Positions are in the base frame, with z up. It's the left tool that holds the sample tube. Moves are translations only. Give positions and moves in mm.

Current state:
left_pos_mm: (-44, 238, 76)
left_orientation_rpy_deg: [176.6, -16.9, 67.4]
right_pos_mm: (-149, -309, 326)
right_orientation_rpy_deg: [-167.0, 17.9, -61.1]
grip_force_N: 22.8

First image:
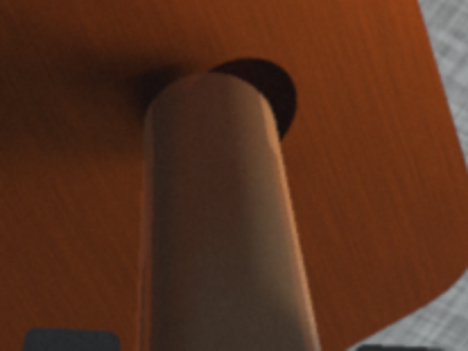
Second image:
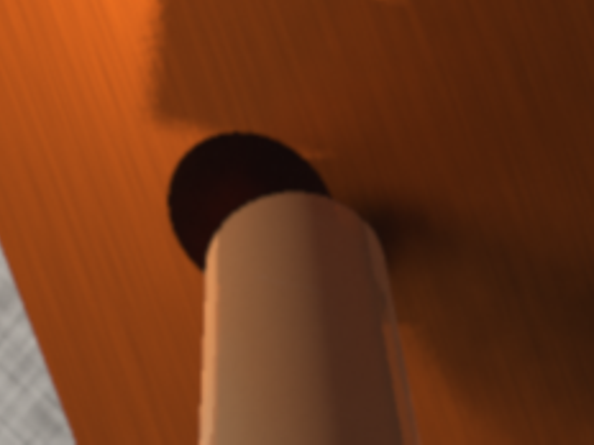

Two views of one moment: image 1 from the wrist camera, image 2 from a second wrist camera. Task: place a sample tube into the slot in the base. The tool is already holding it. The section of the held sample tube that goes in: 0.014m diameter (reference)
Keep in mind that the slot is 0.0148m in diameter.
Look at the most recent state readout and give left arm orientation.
[176.6, -16.9, 67.4]
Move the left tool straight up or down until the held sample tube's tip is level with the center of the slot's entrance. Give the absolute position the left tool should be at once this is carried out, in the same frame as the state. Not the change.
(-44, 238, 73)
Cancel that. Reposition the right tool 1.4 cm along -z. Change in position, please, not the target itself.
(0, 0, -14)
